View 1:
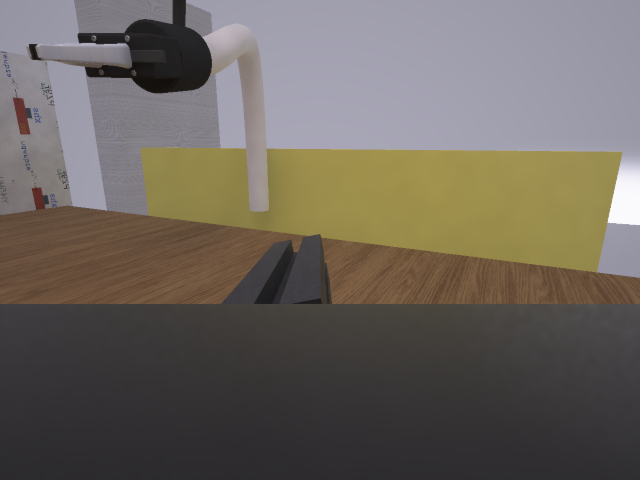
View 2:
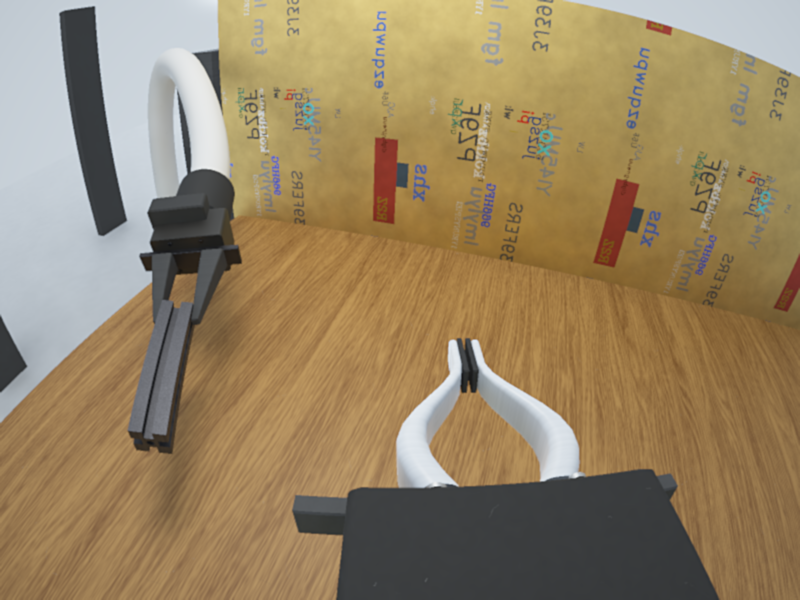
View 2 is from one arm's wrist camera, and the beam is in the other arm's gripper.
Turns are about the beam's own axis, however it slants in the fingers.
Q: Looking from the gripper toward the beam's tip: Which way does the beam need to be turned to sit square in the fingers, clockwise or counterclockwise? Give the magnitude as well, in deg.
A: Clockwise, 11°
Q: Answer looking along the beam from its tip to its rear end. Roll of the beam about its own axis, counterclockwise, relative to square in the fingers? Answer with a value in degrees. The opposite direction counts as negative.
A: -11
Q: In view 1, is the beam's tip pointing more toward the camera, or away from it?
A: Away
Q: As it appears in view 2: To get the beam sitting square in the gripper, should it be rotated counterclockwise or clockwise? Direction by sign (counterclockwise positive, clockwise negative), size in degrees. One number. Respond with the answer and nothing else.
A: +11
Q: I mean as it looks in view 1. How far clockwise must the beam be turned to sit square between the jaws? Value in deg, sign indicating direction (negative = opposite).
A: +11
